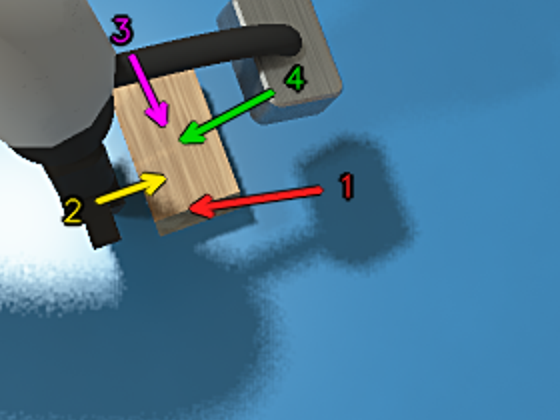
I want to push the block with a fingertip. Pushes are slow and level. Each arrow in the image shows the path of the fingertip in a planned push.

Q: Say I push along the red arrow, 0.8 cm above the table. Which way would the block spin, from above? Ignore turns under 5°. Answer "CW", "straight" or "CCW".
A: CW
